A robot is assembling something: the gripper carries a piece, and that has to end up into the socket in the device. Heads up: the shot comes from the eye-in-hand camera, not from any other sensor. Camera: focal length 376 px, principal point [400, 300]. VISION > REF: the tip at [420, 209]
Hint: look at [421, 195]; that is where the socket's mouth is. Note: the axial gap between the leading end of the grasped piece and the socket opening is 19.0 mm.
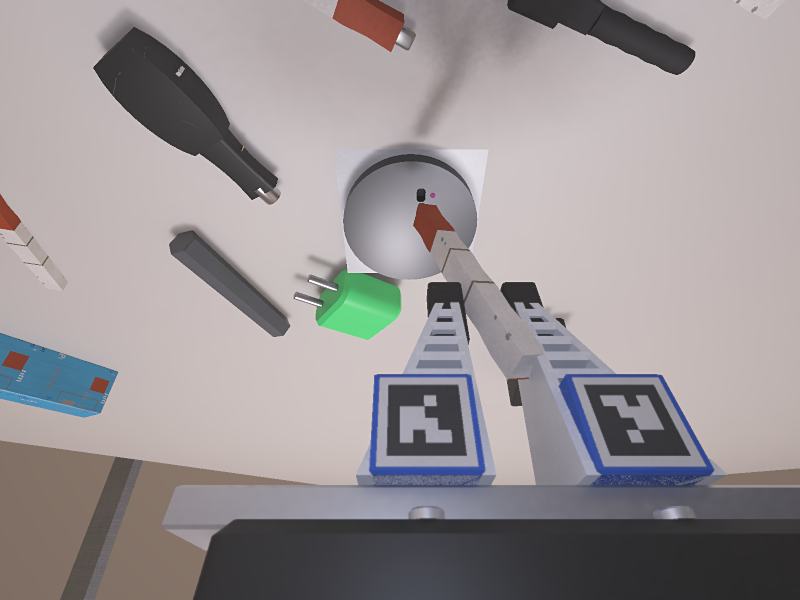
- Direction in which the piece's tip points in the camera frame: [-0.26, -0.62, 0.74]
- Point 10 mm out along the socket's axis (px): [422, 207]
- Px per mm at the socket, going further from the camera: 2.4
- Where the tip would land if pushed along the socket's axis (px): [418, 185]
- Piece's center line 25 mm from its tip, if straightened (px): [423, 249]
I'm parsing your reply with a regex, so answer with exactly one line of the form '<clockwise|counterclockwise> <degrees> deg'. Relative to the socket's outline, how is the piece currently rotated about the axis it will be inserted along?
clockwise 14.0 deg
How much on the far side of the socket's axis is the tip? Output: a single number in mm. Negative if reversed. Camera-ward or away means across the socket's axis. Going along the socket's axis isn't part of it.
-4.3
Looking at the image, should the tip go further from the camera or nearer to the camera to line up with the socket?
Further
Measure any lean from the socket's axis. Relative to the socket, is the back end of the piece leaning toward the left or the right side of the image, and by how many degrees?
Toward the right side, 15.1 degrees
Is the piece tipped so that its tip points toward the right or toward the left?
Its tip points toward the left.
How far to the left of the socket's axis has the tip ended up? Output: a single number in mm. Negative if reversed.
0.8
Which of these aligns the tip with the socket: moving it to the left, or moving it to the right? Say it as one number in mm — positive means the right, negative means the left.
0.8
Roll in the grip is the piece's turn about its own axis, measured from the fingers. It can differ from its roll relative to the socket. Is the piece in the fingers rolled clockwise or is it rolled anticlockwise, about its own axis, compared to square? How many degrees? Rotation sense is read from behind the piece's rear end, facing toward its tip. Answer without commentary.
13.8 deg clockwise
